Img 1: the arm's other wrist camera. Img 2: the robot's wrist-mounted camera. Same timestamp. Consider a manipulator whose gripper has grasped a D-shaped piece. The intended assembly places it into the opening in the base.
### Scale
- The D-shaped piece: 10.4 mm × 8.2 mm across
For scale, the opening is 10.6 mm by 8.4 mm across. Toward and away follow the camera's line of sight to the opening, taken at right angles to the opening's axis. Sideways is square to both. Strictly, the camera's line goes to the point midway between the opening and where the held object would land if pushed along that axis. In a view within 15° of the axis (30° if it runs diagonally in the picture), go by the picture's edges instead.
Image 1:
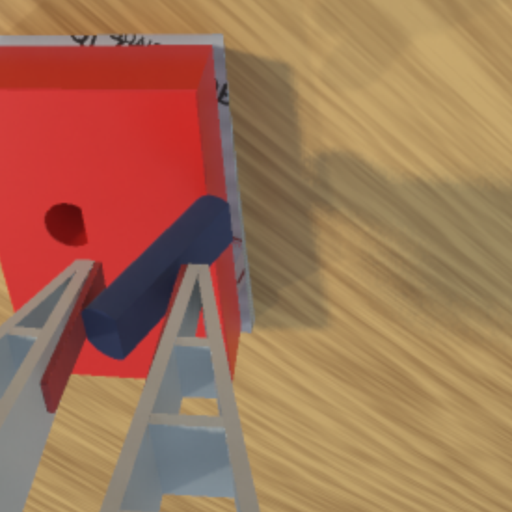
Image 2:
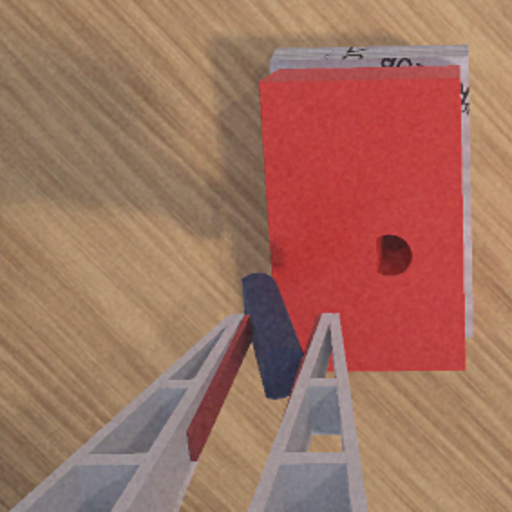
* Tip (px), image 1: (217, 218)
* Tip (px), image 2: (255, 293)

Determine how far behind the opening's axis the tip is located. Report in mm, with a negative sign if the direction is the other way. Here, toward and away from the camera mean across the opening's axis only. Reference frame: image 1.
-18.1
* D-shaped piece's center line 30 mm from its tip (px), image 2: (276, 359)
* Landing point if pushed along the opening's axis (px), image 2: (262, 283)
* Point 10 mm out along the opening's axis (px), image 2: (385, 274)

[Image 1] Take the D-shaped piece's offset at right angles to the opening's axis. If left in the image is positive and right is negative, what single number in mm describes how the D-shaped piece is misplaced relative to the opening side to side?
-26.2 mm

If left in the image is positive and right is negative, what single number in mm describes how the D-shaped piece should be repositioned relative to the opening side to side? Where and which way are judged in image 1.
+26.2 mm
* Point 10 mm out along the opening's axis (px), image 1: (56, 255)

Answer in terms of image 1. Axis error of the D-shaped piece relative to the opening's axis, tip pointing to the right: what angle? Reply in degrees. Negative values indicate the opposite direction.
21
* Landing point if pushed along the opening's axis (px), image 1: (221, 202)

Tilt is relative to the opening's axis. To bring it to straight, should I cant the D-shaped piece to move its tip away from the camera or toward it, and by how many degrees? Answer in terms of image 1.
Tip away from the camera, 10°

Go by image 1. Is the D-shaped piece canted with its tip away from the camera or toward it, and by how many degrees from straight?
Tip toward the camera, 10°
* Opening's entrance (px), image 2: (389, 255)
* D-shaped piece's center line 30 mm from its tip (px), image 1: (123, 315)
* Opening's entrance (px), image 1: (69, 225)
